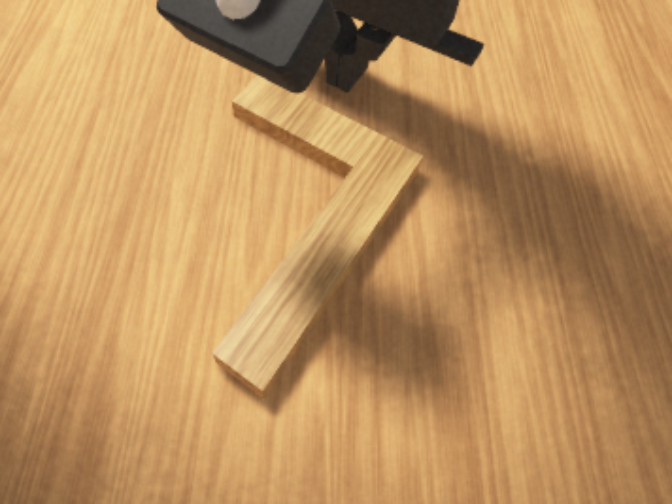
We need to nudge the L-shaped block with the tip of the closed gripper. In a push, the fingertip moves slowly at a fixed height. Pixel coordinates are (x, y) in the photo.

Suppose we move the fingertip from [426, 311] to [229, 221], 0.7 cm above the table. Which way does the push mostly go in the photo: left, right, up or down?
left

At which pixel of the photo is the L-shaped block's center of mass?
[318, 200]

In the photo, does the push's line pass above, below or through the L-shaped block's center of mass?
Below it

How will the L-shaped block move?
It slides, and turns clockwise by about 40° (seen from above).
